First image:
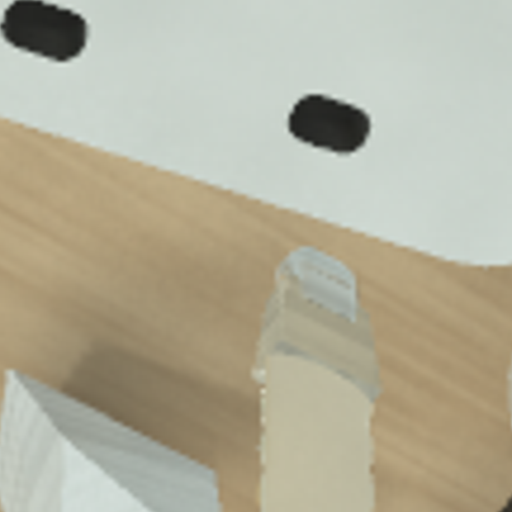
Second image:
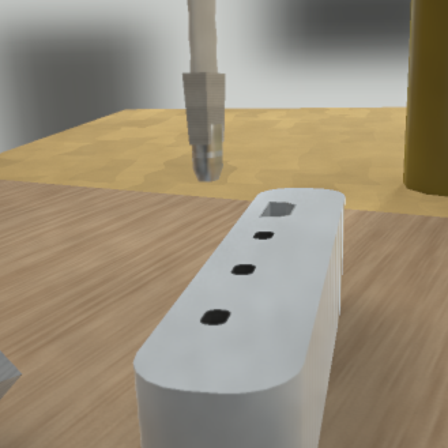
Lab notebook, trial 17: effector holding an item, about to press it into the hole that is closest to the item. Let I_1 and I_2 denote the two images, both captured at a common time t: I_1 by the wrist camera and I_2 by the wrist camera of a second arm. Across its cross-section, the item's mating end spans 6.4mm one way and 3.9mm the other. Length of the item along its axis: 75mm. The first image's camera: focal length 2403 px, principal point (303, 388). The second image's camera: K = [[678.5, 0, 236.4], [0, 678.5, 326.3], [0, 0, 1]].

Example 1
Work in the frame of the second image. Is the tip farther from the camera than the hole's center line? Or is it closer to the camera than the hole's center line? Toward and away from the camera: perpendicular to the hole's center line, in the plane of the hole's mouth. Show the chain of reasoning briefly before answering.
The second image: tip at (208, 180), hole at (215, 317)
The first image: tip at (317, 266), hole at (329, 124)
Let g be the gap along the axis, d the offset away from the second image's camera, and s the offset to the right in the second image
s ≈ -0.2 mm
In the second image it looks 22.8 mm out along the axis: 0.92 g + 0.39 d = 22.8
In the first image it looks -3.0 mm across the axis (right is positive): -0.95 d + 0.32 s = -3.0
Solving: g = 23.5 mm, d = 3.1 mm
=> farther

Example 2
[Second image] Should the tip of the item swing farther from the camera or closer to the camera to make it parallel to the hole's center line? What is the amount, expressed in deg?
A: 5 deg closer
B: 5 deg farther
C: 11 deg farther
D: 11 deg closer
B

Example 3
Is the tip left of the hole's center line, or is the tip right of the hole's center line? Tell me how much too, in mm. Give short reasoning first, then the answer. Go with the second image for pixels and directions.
Tip at (208, 180), hole at (215, 317)
Gap along the axis ≈ 23.4 mm
Pushed straight in, it lands at (214, 310)
Its miss has a component of 1.4 px left
Scale that way ≈ 5.62 px/mm
Offset = 1.4 / 5.62 = 0.2 mm
=> left, 0.2 mm

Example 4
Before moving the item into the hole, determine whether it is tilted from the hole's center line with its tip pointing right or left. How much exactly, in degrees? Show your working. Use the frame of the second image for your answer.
Tip at (208, 180)
20 mm back along its center line: (203, 50)
If it were straight, that would be at (203, 50)
The difference has a component of 0.6 px right
At about 6.42 px/mm, that's 0.6 / 6.42 = 0.1 mm
Its tail end leans asin(0.1 / 20) = 0° that way
=> 0 deg

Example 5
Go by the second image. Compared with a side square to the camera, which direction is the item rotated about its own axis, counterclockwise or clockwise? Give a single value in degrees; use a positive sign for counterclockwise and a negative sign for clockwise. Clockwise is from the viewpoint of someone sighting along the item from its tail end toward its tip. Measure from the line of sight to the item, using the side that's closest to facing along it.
-22
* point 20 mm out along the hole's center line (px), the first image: (352, 244)
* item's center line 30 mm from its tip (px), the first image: (317, 492)
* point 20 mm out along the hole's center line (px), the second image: (211, 204)
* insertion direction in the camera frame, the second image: [0.03, 0.92, 0.40]
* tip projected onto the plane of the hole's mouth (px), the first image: (293, 123)
